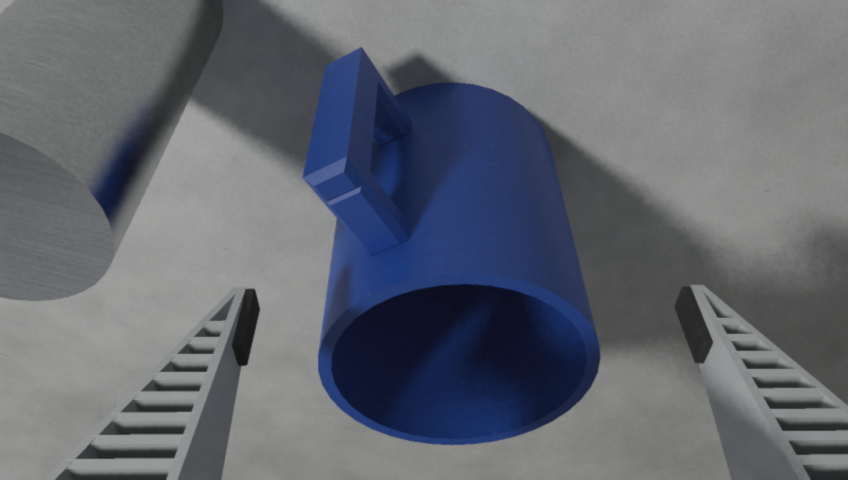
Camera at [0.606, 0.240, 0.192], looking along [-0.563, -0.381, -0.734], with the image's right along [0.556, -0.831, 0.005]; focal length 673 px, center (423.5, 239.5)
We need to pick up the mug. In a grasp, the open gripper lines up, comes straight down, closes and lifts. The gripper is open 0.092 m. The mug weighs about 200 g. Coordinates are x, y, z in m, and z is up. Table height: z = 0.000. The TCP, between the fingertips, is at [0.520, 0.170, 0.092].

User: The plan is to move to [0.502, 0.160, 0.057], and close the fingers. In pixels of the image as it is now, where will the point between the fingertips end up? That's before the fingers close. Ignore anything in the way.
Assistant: [452, 252]

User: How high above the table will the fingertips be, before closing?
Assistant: 0.057 m

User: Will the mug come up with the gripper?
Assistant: Yes.

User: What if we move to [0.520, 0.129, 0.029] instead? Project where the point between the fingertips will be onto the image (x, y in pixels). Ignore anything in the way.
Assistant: [563, 195]

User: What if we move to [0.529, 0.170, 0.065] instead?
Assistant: [483, 193]
